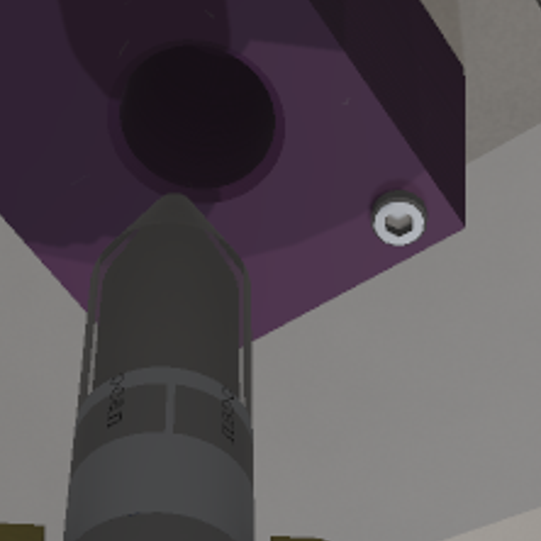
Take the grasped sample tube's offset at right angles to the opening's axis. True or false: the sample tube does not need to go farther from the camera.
True
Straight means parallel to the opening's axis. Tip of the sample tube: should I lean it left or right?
Right.
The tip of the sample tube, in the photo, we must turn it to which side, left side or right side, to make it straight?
right
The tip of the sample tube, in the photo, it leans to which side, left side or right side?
left
